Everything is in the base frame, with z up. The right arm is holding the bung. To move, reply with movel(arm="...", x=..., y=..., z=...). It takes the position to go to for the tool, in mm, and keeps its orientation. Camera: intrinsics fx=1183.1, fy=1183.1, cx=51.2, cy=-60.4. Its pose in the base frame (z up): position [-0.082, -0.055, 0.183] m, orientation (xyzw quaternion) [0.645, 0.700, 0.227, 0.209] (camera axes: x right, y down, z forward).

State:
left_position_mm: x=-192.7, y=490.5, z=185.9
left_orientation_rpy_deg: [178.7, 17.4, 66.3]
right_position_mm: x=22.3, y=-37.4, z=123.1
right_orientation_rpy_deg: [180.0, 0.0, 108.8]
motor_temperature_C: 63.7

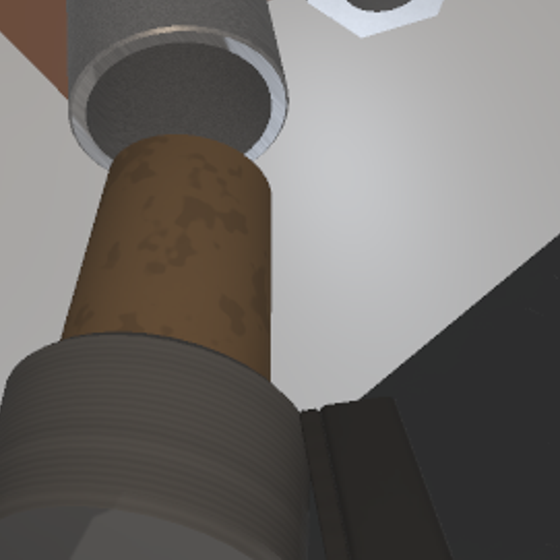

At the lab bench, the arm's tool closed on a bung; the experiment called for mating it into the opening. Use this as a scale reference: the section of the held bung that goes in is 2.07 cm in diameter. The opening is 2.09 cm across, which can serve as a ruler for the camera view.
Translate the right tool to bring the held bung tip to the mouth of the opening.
movel(arm="right", x=15.5, y=-39.1, z=117.7)
